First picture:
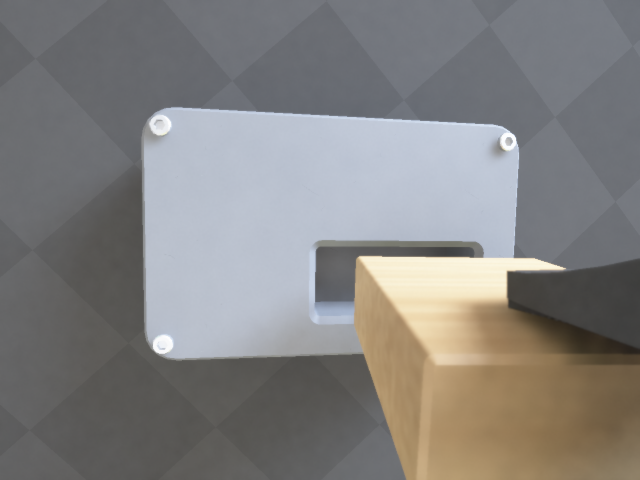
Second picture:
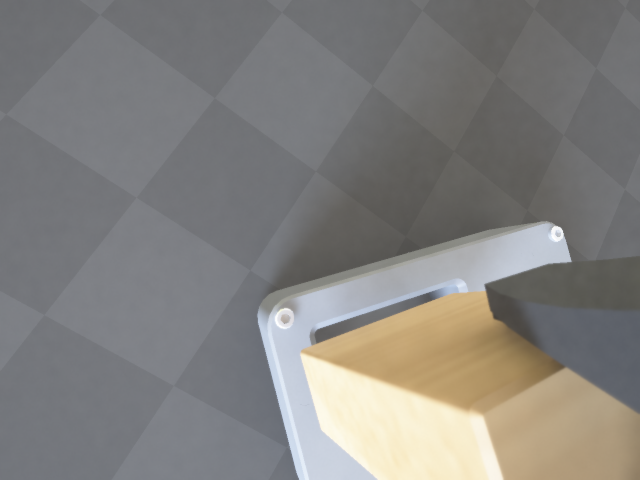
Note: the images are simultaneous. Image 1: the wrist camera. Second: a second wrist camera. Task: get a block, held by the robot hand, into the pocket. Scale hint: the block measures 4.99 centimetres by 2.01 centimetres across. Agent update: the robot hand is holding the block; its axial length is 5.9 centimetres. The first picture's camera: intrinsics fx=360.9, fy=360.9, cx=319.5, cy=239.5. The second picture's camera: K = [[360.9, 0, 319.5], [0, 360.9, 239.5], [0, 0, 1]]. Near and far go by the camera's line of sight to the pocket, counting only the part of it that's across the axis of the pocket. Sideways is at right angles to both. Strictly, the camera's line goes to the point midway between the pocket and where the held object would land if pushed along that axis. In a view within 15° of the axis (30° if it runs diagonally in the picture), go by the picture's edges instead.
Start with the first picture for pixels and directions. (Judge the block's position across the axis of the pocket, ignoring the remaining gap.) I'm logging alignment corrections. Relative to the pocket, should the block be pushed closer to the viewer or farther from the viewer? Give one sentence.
It should be pushed closer to the viewer.

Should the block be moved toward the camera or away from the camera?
toward the camera

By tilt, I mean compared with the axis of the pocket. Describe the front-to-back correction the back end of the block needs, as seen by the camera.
Leaning away from the camera

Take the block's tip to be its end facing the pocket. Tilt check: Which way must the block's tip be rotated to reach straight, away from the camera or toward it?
The tip must be rotated 3° toward the camera.

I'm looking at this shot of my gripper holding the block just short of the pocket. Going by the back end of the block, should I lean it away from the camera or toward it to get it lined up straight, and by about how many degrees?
Away from the camera, 3°

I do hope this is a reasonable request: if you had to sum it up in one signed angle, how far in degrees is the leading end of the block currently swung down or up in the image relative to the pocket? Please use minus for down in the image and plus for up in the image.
+7°
